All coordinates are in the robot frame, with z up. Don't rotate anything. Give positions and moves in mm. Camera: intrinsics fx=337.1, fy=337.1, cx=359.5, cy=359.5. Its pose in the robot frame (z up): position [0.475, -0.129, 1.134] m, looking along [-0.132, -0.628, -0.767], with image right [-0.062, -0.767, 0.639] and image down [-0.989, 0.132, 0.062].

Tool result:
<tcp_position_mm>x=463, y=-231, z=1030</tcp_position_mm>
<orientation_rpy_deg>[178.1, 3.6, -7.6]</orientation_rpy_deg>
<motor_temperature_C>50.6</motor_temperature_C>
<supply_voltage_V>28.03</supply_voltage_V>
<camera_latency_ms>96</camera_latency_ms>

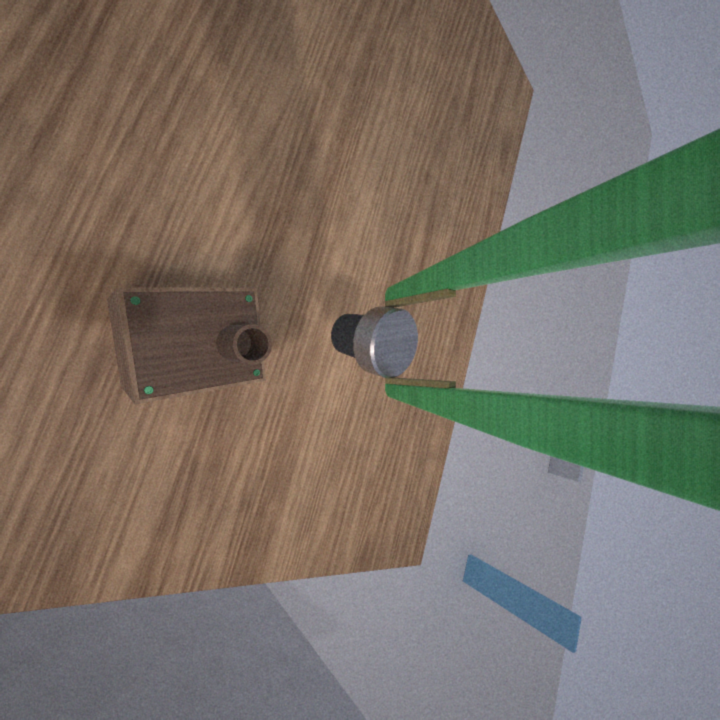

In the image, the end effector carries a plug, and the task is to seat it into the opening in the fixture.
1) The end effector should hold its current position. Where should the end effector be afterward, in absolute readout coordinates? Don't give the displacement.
x=463, y=-231, z=1030
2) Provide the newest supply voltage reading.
28.03 V
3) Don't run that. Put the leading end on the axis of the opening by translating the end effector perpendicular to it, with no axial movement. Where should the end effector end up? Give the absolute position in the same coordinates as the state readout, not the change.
x=456, y=-221, z=1030
